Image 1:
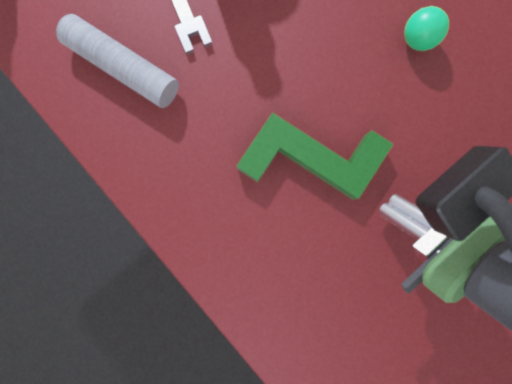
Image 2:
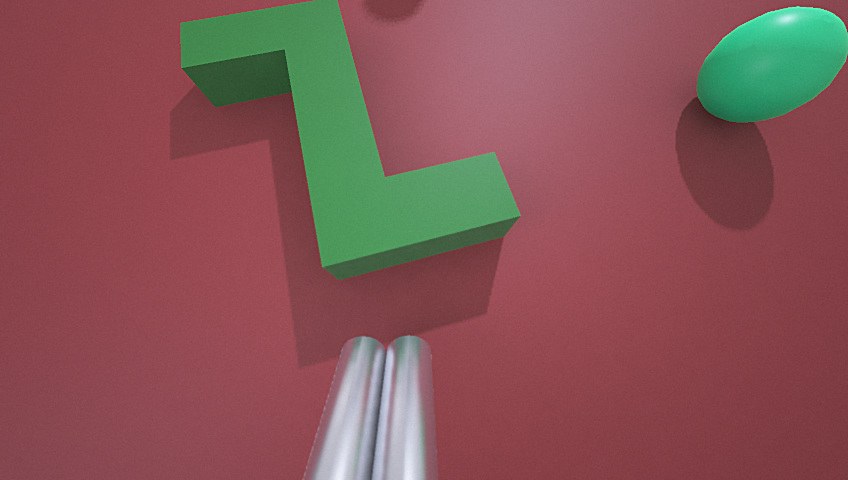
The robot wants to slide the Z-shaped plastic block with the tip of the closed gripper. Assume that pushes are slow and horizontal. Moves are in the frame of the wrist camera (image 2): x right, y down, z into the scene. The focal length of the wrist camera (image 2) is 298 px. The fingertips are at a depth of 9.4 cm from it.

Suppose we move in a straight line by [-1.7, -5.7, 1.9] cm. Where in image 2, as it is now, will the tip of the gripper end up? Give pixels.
[348, 184]

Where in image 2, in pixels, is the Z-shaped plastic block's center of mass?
[337, 126]

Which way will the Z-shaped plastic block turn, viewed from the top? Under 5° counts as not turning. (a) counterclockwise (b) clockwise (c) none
c

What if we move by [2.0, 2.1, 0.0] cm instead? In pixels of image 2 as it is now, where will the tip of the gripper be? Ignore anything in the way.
[452, 422]

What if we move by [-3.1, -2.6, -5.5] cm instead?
[97, 315]
